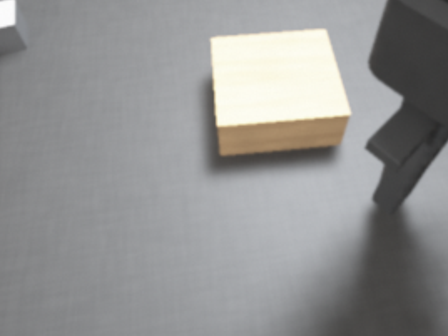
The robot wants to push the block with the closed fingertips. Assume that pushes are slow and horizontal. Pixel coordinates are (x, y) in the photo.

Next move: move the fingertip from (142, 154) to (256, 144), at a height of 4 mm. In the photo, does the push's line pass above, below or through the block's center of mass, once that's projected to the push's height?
Below it

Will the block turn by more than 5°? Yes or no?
Yes
